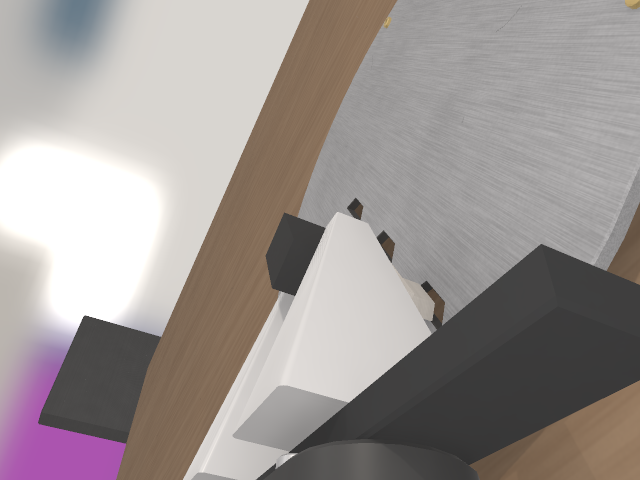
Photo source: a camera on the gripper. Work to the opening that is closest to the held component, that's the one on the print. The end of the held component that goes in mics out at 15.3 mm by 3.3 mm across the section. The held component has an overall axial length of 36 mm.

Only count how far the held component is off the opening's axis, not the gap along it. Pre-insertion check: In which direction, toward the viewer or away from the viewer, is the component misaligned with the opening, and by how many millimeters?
Away from the viewer, 2.5 mm
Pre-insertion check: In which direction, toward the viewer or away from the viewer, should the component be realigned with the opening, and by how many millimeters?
Toward the viewer, 2.5 mm
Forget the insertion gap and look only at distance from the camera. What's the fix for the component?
Move it toward the camera.
